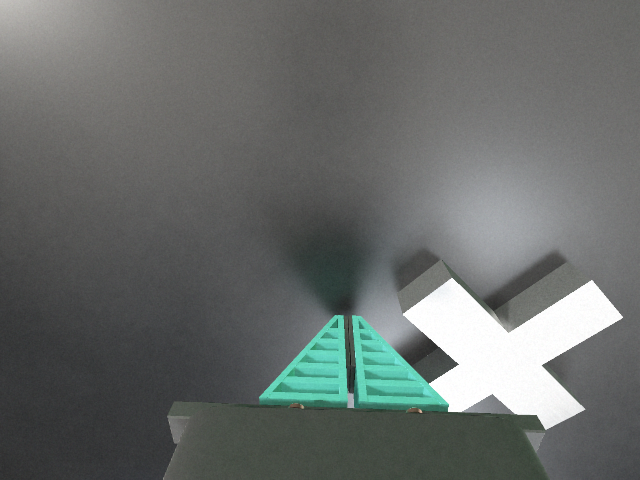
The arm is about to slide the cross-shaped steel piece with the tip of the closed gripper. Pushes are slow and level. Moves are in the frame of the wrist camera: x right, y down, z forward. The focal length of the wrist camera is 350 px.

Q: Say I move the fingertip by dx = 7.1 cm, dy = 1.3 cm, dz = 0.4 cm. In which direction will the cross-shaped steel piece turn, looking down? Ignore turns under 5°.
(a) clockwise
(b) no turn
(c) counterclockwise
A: b
